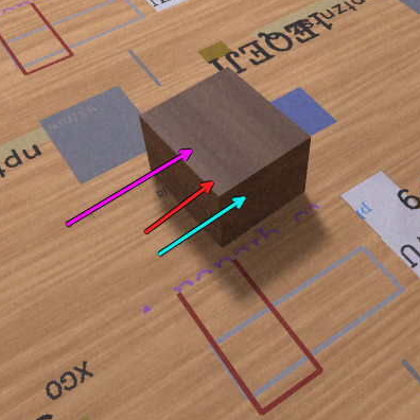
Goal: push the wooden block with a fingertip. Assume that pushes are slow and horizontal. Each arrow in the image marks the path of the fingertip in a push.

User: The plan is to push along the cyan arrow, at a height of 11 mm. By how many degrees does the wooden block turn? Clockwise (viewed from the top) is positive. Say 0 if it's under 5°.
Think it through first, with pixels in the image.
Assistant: The push goes from (159, 253) to (243, 198).
In the image, it goes mostly right.
The center of mass is at (225, 154). Projected to the push's height, it's at (225, 160).
The push's line passes below the center of mass.
Pushing right, below the center of mass, turns it counterclockwise.
Answer: -36
